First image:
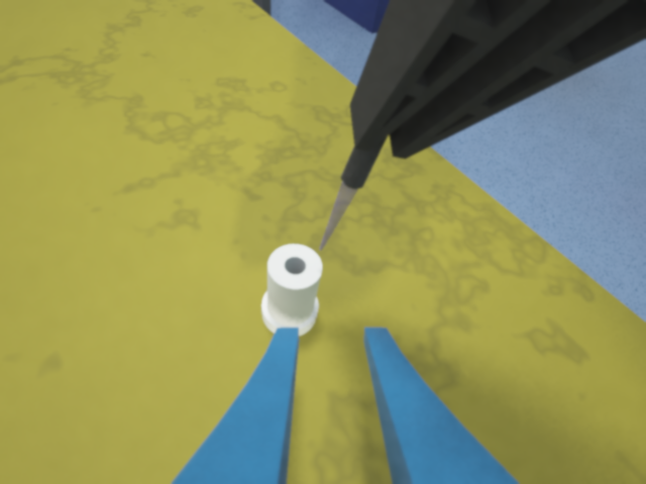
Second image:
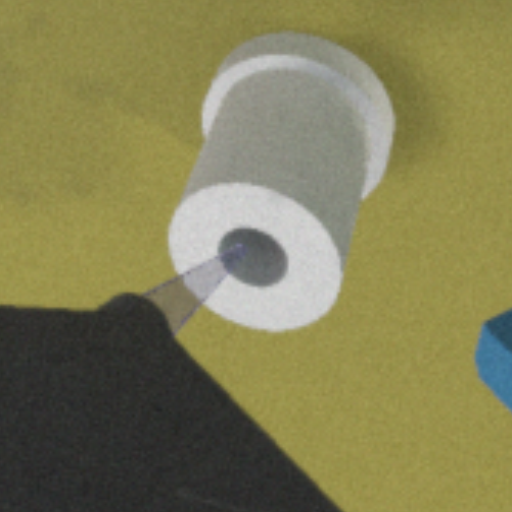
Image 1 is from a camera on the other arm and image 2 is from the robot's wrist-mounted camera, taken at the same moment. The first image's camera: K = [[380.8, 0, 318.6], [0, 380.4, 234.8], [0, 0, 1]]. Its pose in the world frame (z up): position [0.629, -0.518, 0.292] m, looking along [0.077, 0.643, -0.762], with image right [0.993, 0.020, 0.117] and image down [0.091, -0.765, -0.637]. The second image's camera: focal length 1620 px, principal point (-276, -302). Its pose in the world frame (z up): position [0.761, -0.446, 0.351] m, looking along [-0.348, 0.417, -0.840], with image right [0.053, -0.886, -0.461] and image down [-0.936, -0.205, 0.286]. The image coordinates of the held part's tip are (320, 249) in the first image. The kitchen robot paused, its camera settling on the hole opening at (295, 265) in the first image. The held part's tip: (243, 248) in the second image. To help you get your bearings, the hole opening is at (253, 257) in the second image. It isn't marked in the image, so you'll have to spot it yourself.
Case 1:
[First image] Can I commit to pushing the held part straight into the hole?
No. Swing the held part's tail end 11.5° to the left and 14.0° toward the viewer, pivoting on its tip. Move the held part 8 mm to the left and 1 mm toward the viewer. Then push it straight in.
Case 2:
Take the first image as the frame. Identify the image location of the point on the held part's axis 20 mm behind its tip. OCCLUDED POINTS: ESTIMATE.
(341, 204)
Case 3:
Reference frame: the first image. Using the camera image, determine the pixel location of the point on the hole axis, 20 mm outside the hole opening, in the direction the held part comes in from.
(299, 230)
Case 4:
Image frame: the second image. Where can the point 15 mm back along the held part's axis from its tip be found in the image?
(191, 288)
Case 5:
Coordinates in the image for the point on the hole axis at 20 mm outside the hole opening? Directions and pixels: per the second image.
(219, 360)
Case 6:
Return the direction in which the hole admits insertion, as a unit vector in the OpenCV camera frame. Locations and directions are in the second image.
[0.46, -0.29, 0.84]
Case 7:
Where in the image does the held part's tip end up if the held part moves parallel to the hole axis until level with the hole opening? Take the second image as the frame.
(260, 199)
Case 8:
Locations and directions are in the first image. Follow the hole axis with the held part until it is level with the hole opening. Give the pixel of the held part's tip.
(317, 266)
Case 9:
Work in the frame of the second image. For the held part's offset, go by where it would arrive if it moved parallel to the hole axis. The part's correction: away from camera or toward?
Away from the camera.
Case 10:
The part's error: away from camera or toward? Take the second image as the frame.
Toward the camera.
